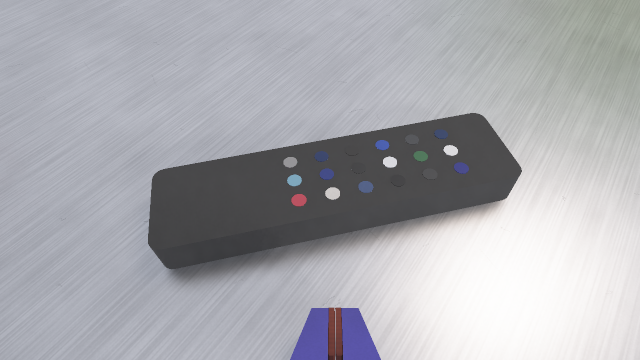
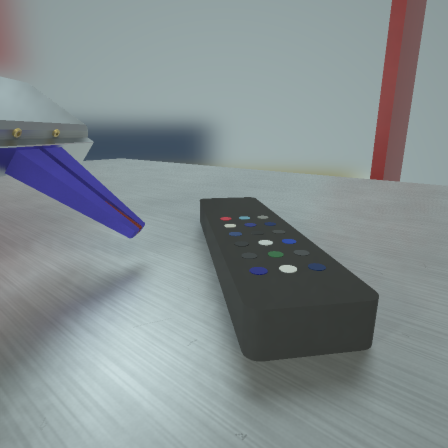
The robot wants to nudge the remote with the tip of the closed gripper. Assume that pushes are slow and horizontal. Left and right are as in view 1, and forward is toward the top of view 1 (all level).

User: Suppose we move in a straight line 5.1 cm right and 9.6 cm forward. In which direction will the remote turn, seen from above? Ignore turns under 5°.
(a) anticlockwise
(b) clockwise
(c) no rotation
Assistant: a
